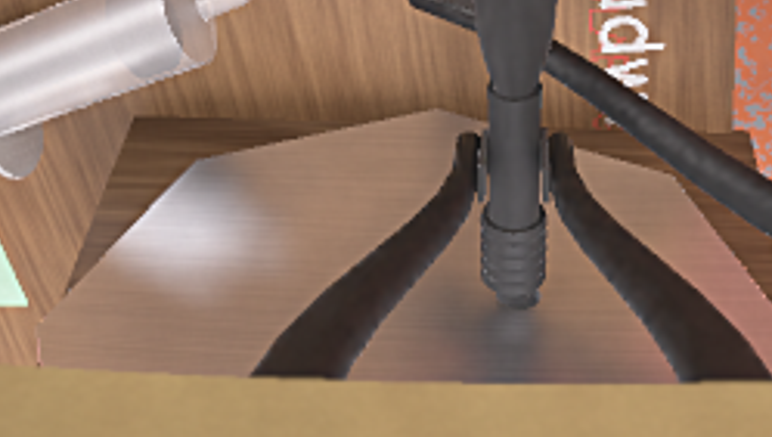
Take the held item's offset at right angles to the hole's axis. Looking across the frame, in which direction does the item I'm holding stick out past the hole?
To the left.
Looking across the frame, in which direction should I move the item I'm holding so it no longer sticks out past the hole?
To the right.
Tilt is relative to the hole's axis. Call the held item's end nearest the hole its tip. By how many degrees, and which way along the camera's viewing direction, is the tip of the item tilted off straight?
2° toward the camera
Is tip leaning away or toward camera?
toward
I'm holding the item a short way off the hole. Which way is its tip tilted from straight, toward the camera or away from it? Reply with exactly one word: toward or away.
toward
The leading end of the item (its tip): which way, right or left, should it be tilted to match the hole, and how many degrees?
Left, 2°
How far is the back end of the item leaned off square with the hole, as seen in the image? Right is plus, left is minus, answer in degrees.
-2°
